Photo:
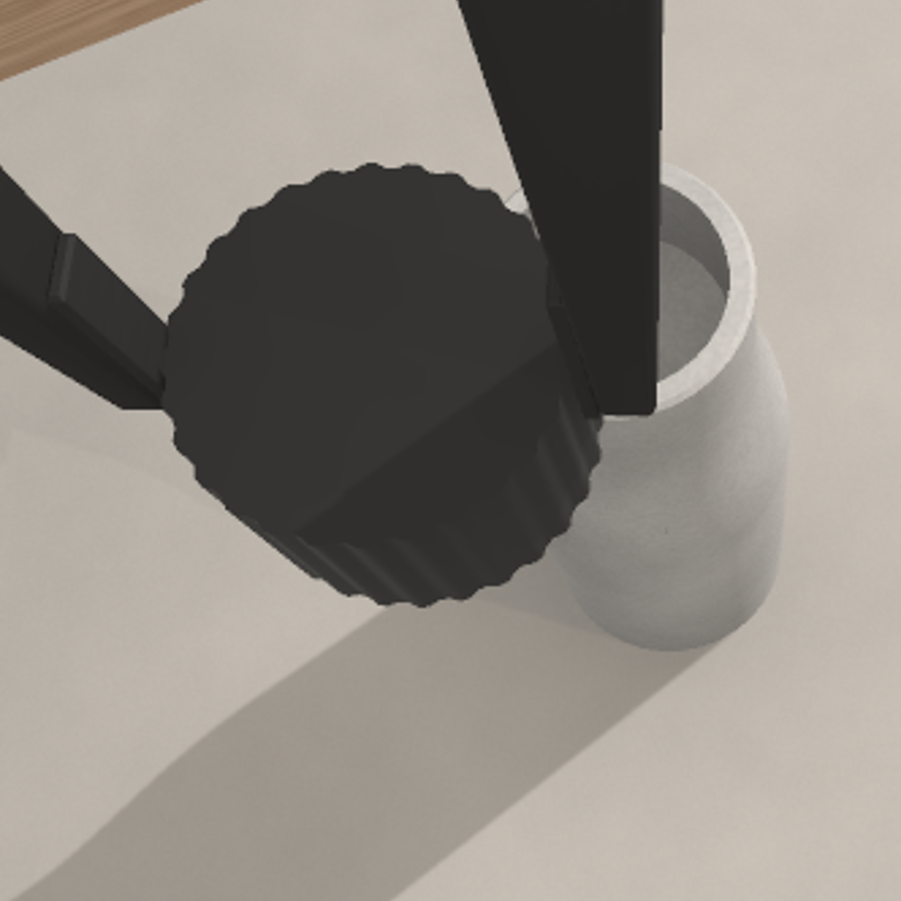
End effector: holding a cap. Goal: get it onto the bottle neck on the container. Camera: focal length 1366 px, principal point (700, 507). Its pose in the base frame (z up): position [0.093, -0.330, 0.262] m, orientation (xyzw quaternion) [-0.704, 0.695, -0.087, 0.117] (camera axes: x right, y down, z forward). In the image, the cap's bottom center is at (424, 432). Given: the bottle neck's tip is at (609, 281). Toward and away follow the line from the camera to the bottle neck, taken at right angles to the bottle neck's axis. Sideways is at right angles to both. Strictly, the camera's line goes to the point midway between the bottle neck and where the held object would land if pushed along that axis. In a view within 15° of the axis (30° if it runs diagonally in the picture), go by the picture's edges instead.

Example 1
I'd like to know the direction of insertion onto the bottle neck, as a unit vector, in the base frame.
[0.00, 0.00, -1.00]

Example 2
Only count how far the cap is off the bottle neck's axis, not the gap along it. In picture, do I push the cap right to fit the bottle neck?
Yes

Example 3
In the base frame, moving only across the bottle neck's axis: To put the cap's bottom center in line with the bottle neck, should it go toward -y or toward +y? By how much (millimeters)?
18.8 mm -y

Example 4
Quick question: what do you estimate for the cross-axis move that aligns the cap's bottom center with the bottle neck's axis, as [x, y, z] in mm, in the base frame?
[21.1, -18.8, 0.0]

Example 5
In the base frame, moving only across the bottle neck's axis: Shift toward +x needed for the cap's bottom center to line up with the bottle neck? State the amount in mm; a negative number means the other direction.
21.1

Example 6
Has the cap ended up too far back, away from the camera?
No

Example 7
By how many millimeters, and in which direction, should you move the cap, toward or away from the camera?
11.4 mm away from the camera

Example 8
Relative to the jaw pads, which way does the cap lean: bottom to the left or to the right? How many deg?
0°

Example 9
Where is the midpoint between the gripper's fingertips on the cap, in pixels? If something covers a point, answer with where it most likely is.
(390, 388)

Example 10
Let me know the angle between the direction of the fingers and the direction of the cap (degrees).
1

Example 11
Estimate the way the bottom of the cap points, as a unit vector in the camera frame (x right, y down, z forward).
[0.05, 0.30, 0.95]

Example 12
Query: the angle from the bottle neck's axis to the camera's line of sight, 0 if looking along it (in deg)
27

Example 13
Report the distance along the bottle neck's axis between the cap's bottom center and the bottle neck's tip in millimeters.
6.3 mm

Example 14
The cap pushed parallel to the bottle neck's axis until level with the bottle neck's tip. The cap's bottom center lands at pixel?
(437, 450)

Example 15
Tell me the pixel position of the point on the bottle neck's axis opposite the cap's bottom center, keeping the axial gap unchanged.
(604, 256)
